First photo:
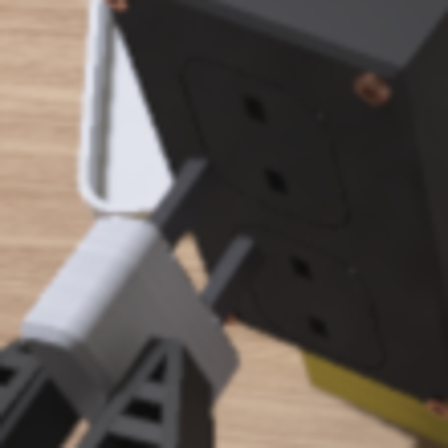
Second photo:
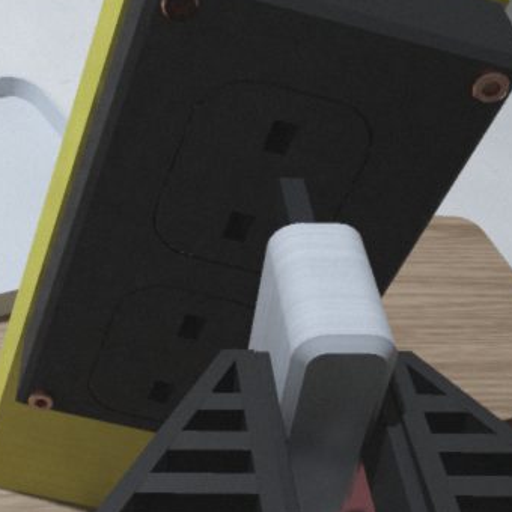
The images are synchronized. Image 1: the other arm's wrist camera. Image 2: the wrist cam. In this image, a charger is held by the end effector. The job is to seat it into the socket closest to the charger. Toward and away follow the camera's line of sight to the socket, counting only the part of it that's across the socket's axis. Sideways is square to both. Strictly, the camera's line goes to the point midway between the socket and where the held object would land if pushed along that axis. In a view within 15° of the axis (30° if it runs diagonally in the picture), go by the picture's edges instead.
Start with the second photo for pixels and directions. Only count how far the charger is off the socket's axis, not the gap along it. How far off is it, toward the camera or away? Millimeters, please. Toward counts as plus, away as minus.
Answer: -1.1 mm

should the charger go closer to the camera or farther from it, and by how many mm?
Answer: closer to the camera, 1.1 mm

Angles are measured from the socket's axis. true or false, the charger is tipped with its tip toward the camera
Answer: true

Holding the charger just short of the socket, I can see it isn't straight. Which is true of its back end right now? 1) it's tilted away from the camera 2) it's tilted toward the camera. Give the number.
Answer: 1

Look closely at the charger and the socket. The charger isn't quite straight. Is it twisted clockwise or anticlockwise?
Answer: anticlockwise

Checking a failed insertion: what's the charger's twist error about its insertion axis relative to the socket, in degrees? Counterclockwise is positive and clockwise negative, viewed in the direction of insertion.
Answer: 13°

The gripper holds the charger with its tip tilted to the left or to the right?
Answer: The tip is tilted to the left.

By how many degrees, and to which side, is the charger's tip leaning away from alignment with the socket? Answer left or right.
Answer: 3 degrees, left

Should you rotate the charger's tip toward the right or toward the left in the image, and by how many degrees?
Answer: Toward the right, 3°

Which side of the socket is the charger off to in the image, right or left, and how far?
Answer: Right, 2.4 mm

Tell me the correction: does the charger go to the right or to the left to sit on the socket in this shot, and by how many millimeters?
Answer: To the left, 2.4 millimeters

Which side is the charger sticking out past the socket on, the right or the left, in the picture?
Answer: right
